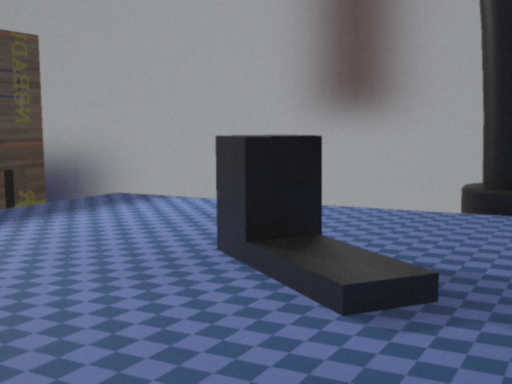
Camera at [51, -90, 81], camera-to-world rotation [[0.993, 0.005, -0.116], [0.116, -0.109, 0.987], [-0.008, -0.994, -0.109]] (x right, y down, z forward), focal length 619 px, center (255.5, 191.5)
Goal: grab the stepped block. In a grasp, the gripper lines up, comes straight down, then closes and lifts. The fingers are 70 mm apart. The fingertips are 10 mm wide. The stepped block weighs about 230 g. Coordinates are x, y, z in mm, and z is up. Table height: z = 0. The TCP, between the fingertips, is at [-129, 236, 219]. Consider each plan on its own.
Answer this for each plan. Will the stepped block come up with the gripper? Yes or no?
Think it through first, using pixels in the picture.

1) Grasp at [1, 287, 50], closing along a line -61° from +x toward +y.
Open fingertips: [227, 170] and [269, 178]
Their height above the table: 50 mm
Way in: clear.
The fingers overlap it by 24 mm from their tips.
Width at the pads: 48 mm
Once gripped, the pads press on it head-on.
Weight: about 230 g
Center of mass: [283, 213], 27 mm horizontally from the middle of where it's gripped
The pads can hold that.
Answer: Yes

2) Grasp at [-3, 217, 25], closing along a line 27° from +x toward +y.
Open fingertips: [153, 241] and [285, 231]
Their height above the table: 25 mm
Way in: clear.
Between the pads: nothing. They close 11 mm short of it.
Answer: No

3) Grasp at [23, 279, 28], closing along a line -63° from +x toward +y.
Open fingertips: [261, 205] and [307, 220]
Their height above the table: 28 mm
Way in: a finger hits the stepped block at [265, 135].
Answer: No

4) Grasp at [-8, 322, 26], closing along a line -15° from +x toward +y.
Open fingertips: [194, 204] and [289, 208]
Their height above the table: 26 mm
Way in: a finger hits the stepped block at [288, 135].
Answer: No

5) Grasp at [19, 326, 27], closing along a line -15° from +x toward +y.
Open fingertips: [234, 201] and [332, 206]
Their height above the table: 27 mm
Way in: clear.
The fingers overlap it by 47 mm from their tips.
They meet a corner or a slope.
That's too steep for friction to hold.
Answer: No

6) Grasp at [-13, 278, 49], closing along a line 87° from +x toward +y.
Open fingertips: [209, 182] and [234, 172]
Their height above the table: 49 mm
Way in: clear.
The fingers overlap it by 25 mm from their tips.
They only catch its edge, so the first finger pushes it aside.
Answer: No
